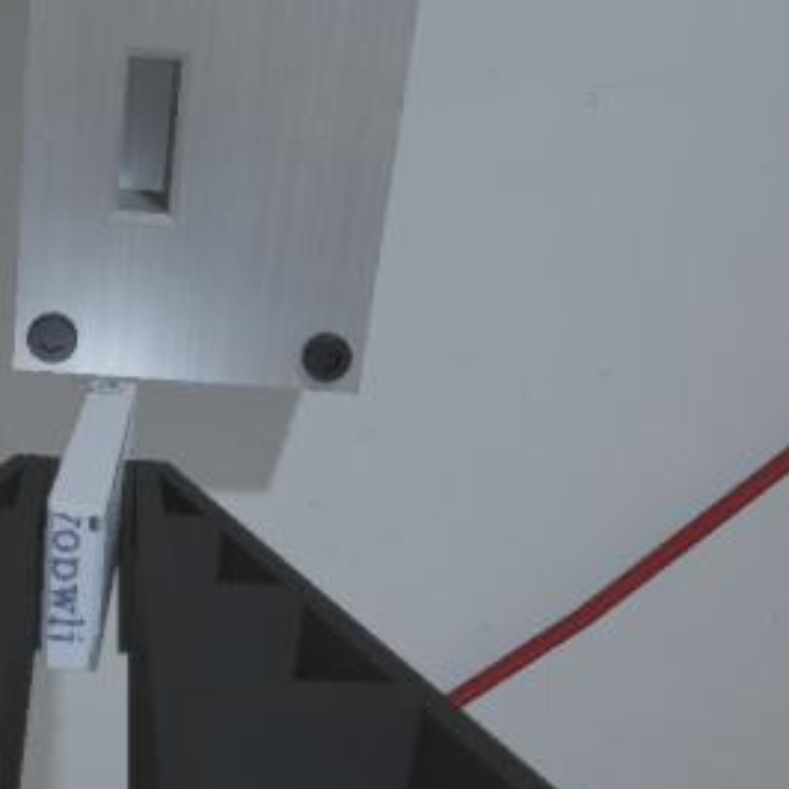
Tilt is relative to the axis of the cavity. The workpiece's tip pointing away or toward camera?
away

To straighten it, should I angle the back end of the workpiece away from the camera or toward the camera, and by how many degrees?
Away from the camera, 3 degrees

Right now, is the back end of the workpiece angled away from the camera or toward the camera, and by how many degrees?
Toward the camera, 3 degrees

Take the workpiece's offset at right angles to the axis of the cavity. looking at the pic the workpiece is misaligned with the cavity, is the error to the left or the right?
to the left

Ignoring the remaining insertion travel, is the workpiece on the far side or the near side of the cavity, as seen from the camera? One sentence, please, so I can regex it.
It is on the far side.

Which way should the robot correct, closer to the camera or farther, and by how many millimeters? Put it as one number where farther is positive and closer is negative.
-41.4 mm

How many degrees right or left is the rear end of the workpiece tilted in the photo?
5° left.

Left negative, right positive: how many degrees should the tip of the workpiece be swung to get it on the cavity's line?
-5°

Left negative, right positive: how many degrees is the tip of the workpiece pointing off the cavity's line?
5°
